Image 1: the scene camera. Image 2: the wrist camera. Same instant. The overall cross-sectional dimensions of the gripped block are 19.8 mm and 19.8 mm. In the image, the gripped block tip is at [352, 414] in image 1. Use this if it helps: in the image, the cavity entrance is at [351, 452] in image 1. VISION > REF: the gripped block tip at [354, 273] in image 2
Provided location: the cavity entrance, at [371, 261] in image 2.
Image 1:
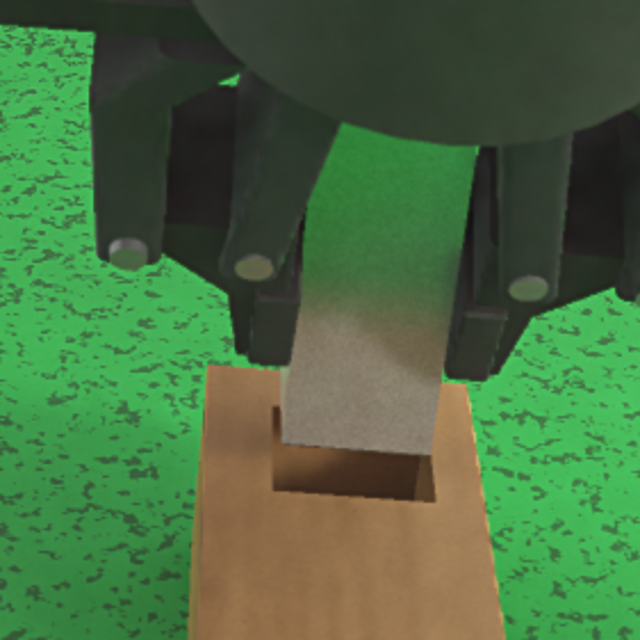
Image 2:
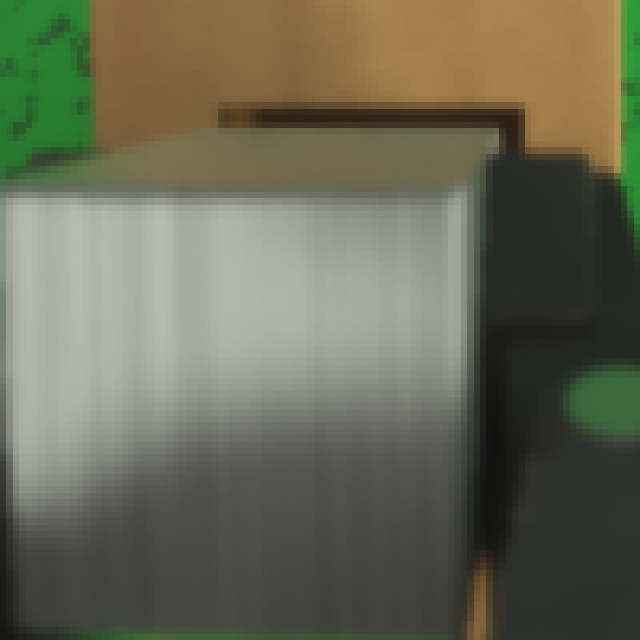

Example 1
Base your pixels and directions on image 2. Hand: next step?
It's lined up and straight, so slide it straight in.
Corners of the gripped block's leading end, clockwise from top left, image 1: [284, 374], [416, 384], [424, 455], [285, 445]
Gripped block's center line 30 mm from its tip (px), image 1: [378, 215]
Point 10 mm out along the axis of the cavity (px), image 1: [359, 390]
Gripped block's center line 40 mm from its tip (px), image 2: [260, 382]
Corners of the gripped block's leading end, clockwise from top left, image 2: [217, 136], [490, 136], [491, 408], [222, 405]
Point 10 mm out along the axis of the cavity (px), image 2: [356, 279]
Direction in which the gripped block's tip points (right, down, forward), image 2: [0.00, -0.03, 1.00]
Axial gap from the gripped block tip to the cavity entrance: 6.2 mm
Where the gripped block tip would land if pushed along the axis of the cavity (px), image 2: [363, 262]
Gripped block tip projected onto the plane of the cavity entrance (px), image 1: [347, 452]
